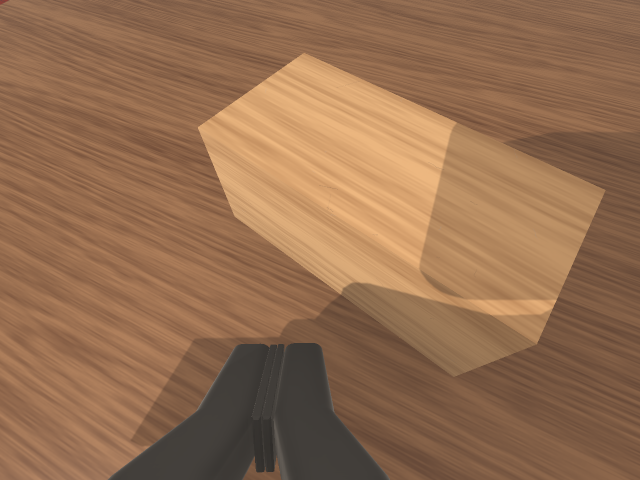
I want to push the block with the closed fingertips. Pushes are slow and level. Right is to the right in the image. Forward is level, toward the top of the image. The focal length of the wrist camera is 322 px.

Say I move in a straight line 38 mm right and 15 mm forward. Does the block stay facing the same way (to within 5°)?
No

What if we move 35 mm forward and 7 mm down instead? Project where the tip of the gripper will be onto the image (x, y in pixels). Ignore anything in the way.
(288, 247)

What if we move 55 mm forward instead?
(289, 183)

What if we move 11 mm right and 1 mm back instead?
(327, 371)

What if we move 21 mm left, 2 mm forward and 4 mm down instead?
(194, 358)

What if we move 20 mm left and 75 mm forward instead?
(236, 137)
